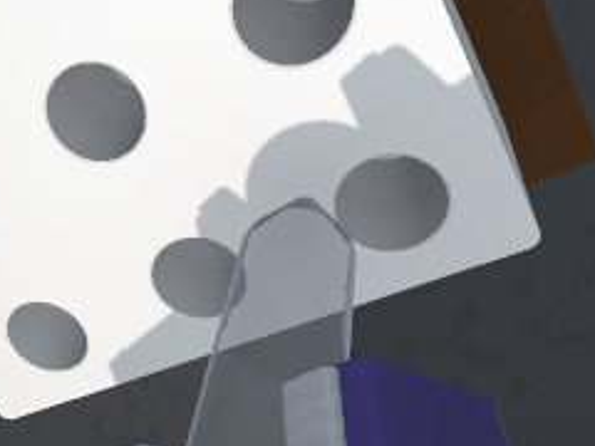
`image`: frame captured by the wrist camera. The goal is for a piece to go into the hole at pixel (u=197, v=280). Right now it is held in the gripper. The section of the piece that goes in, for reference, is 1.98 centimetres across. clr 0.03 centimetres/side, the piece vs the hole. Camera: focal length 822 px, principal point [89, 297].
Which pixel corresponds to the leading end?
[305, 207]
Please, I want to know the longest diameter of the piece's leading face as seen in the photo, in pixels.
27 px
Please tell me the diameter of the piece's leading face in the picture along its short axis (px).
22 px
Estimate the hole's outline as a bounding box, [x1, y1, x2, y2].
[151, 239, 245, 319]
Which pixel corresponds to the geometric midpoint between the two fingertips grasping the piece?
[283, 436]
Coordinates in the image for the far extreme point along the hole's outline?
[189, 318]
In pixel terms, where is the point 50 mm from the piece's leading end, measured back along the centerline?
[276, 378]
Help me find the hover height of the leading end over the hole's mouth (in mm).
2.8 mm
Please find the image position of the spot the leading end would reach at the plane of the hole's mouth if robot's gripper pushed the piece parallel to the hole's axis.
[305, 201]
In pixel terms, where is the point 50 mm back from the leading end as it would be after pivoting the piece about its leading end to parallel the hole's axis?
[281, 368]
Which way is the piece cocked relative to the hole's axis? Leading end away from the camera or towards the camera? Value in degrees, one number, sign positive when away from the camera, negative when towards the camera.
-2
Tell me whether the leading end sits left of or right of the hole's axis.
right
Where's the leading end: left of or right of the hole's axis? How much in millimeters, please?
right, 17.4 mm
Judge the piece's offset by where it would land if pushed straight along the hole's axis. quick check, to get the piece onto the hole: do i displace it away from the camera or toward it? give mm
away from the camera, 23.8 mm
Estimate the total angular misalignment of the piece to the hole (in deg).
2 degrees
